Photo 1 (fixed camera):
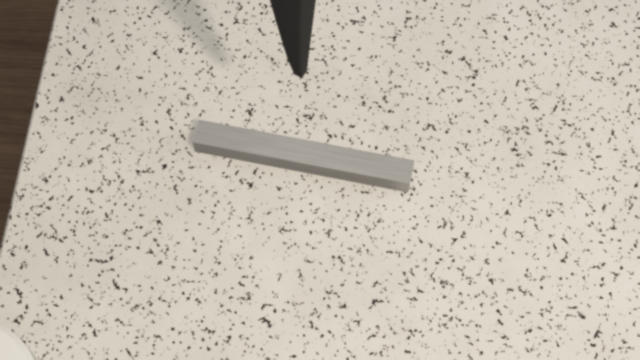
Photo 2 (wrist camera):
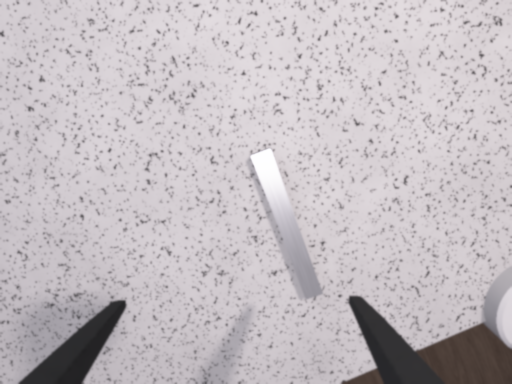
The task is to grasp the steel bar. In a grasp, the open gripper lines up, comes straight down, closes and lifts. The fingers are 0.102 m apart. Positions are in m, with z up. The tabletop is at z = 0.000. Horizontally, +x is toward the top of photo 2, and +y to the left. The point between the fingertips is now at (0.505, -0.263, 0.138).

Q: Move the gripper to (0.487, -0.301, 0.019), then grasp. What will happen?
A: The fingers miss it, and close on air.
